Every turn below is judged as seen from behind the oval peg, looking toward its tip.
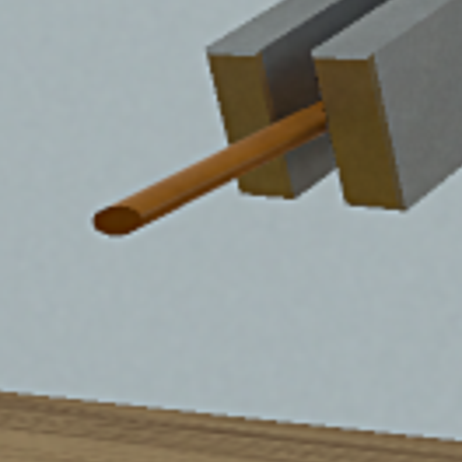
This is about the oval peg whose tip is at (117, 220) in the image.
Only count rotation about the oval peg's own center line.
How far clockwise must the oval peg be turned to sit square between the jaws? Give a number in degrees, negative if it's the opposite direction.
-12
